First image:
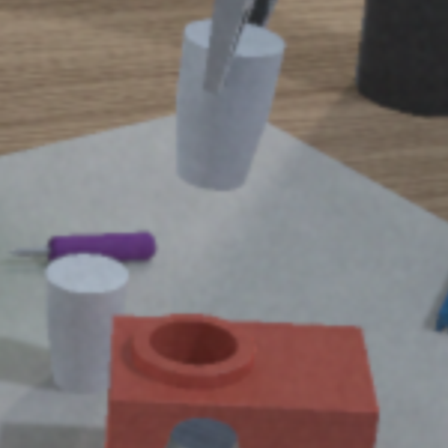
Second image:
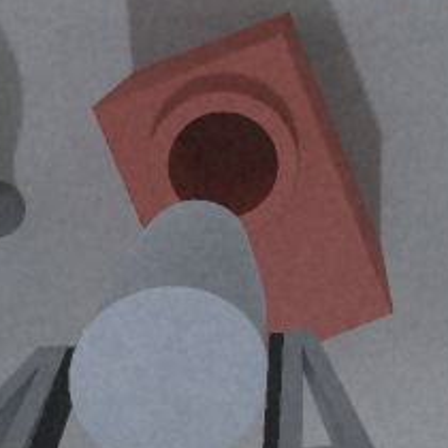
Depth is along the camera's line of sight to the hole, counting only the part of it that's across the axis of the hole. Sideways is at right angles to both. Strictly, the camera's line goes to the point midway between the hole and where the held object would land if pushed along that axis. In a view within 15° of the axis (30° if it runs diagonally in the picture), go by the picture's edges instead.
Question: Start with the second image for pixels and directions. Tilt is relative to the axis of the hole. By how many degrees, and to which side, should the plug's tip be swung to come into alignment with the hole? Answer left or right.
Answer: 4 degrees, right

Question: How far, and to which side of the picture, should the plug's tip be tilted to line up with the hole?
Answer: 4° to the right

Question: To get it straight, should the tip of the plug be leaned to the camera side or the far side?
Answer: Lean it 3° to the far side.
